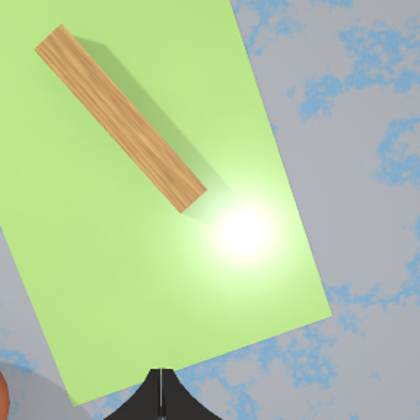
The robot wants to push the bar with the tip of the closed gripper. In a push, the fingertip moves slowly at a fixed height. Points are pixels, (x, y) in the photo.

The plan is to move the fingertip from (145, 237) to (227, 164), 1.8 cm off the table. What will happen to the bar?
It slides, and turns counterclockwise by about 30° (seen from above).
